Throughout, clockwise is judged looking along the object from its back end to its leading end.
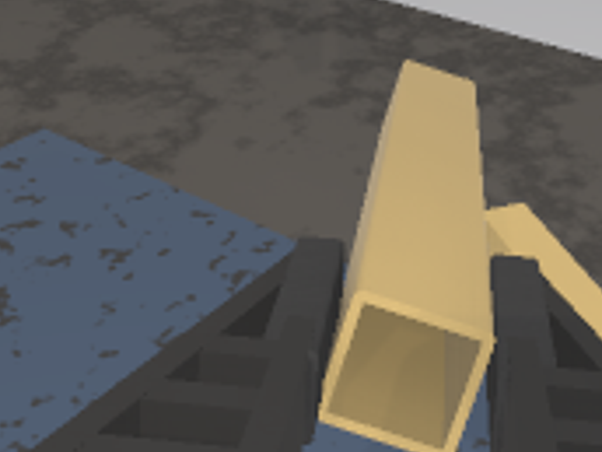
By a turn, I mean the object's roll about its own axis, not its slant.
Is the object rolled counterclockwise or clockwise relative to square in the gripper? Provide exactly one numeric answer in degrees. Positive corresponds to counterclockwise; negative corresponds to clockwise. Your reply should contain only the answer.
-14
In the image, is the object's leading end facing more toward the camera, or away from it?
Away
